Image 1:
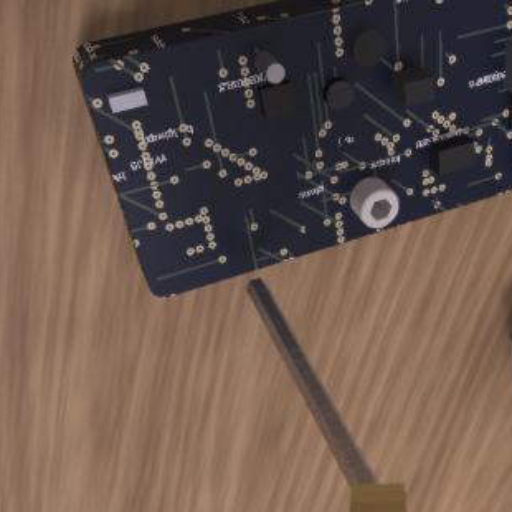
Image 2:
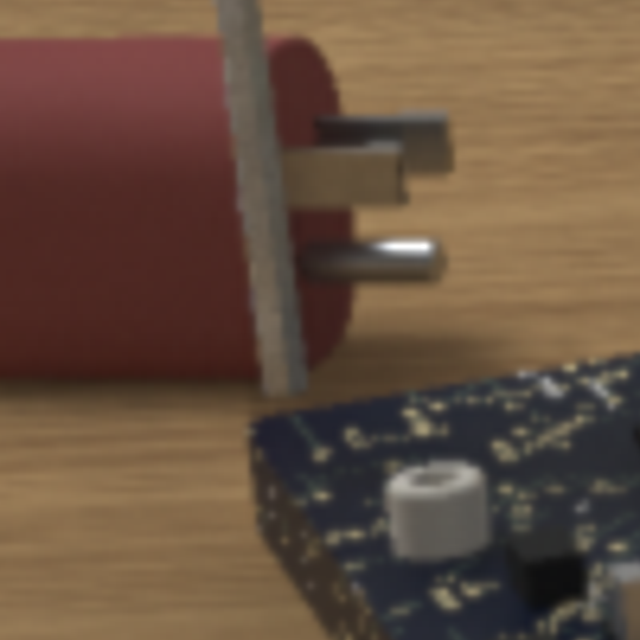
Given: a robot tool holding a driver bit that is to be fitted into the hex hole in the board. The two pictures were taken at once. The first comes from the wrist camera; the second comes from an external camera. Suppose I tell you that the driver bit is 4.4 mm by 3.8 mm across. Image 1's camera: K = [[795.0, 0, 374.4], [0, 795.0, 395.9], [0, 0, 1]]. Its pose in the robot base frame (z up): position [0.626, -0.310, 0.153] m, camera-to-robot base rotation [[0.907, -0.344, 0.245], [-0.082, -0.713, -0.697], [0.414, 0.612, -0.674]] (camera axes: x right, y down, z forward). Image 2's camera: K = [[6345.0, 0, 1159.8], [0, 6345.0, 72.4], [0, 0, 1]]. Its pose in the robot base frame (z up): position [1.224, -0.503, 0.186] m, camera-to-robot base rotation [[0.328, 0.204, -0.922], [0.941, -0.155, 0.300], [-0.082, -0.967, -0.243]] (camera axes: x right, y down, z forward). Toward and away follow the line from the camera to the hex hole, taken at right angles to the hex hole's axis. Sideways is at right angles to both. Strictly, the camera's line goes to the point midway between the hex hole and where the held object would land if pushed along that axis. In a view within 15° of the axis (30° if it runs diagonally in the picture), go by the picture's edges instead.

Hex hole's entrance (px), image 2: [434, 477]
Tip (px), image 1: [255, 285]
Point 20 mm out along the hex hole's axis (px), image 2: [410, 265]
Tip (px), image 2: [286, 392]
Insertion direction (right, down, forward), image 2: [0.08, 0.97, 0.24]
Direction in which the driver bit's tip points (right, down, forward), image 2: [0.09, 0.97, 0.22]
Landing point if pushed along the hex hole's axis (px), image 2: [288, 408]
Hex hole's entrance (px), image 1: [381, 209]
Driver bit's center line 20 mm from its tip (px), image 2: [260, 186]
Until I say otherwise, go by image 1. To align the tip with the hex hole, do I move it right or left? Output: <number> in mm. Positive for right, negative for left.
30.2
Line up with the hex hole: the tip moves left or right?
Right
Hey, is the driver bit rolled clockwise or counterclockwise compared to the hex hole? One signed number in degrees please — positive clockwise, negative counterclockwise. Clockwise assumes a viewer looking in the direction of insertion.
1
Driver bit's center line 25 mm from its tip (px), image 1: [294, 357]
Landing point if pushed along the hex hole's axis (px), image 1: [253, 282]
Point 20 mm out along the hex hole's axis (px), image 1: [424, 256]
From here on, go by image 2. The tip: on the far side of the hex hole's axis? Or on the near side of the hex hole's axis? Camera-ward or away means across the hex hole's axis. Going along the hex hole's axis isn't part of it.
Far side
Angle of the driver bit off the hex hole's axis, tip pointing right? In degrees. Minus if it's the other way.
0
